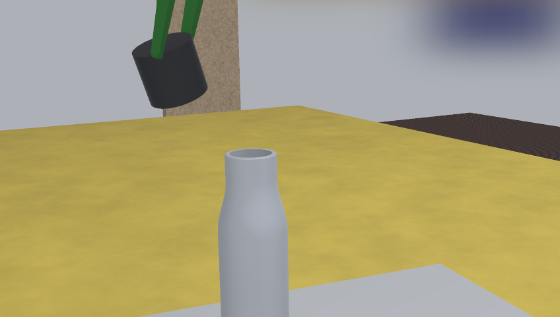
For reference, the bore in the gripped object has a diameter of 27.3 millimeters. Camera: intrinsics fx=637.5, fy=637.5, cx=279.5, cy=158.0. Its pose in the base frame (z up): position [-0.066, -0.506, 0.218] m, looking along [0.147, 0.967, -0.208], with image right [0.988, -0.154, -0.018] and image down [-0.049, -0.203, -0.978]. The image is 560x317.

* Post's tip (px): [250, 153]
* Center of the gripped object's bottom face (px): [179, 95]
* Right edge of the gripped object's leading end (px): [208, 87]
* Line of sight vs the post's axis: 79°
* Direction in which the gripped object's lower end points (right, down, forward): [0.23, 0.85, 0.48]
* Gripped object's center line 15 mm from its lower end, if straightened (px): [177, 65]
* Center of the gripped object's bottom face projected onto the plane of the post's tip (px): [182, 148]

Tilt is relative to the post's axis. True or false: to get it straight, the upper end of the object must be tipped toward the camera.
False

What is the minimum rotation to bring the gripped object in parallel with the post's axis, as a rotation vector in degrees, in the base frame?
[-15, 15, 0]

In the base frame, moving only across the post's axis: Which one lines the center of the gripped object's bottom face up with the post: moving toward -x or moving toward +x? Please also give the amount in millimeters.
33.9 mm +x

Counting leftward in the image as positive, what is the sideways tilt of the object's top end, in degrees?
14°

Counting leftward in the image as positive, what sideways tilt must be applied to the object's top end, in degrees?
-14°

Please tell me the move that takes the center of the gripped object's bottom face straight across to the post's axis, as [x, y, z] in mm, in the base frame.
[33.9, -21.2, 0.0]

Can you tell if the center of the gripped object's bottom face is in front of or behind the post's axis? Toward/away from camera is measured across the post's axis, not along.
Behind

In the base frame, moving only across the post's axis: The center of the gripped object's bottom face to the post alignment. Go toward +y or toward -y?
-y
